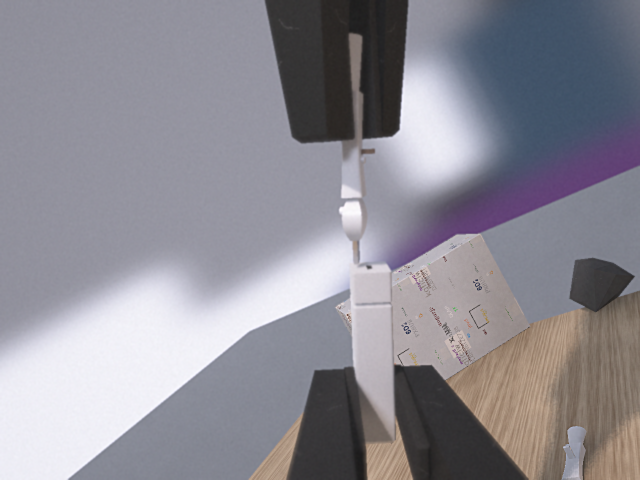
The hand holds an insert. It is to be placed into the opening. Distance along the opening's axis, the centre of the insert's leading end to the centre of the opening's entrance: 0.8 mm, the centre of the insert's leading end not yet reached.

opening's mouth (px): (369, 267)
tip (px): (357, 263)
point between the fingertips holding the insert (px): (349, 140)
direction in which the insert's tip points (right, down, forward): [0.05, 0.99, 0.15]
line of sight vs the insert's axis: 79 degrees
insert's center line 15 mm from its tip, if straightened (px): (354, 195)
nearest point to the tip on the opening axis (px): (369, 263)
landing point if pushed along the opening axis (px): (357, 266)
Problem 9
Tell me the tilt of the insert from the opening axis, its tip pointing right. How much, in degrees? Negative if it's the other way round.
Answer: 0
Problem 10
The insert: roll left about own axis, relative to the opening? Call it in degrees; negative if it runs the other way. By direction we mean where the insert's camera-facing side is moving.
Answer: 13
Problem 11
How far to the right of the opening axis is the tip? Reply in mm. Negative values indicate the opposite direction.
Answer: -3
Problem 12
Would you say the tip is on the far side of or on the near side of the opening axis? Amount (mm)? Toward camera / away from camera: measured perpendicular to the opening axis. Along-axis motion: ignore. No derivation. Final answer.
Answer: far side, 1 mm
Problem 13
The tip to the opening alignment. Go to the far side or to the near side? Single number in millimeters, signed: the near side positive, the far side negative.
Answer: 1
